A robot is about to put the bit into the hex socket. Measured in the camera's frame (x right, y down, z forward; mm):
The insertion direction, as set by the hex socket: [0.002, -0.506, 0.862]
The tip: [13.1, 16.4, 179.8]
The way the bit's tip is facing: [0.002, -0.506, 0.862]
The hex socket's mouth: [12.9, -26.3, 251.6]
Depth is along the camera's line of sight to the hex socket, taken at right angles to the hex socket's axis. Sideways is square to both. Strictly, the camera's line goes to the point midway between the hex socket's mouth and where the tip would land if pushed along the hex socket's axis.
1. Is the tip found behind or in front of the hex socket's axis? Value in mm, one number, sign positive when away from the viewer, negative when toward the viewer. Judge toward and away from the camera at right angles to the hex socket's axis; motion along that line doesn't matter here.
0.6
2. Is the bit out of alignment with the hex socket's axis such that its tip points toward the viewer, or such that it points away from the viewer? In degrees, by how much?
0 degrees
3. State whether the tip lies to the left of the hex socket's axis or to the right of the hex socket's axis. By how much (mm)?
Right, 0.4 mm
